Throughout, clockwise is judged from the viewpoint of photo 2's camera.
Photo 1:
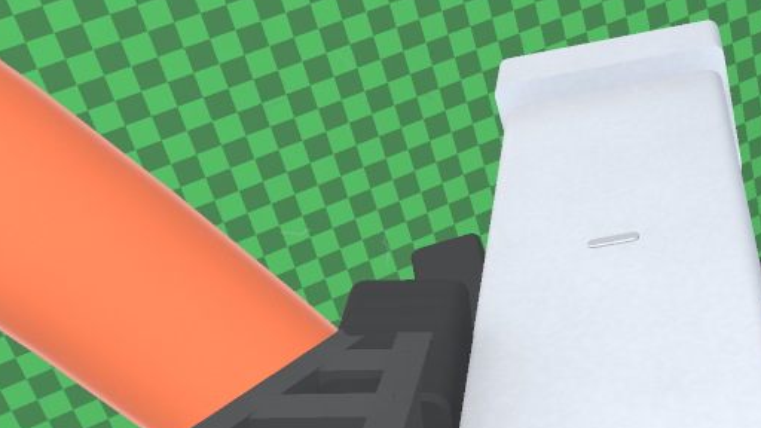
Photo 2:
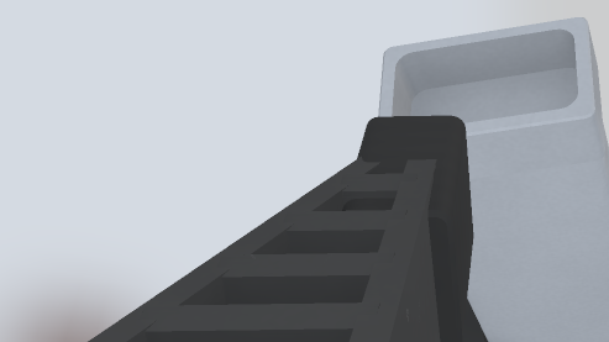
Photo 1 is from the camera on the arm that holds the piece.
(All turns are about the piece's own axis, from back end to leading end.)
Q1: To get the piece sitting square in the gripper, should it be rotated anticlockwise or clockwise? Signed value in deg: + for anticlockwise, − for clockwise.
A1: 10

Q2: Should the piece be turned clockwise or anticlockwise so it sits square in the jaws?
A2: anticlockwise
